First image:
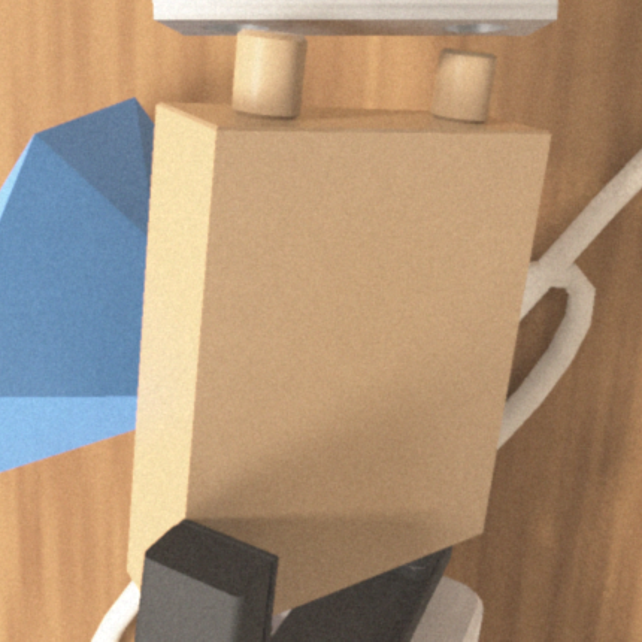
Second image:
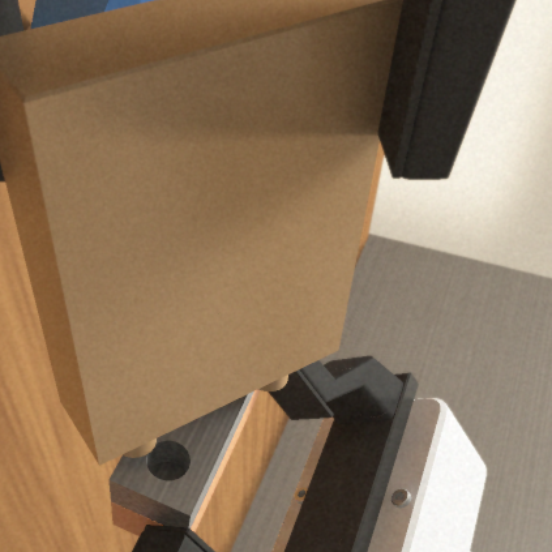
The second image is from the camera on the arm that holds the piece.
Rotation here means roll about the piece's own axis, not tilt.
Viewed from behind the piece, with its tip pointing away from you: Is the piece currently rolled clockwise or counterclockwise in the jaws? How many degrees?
counterclockwise, 32°

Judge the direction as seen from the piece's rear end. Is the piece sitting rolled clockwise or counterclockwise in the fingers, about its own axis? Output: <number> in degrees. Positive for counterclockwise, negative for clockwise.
32
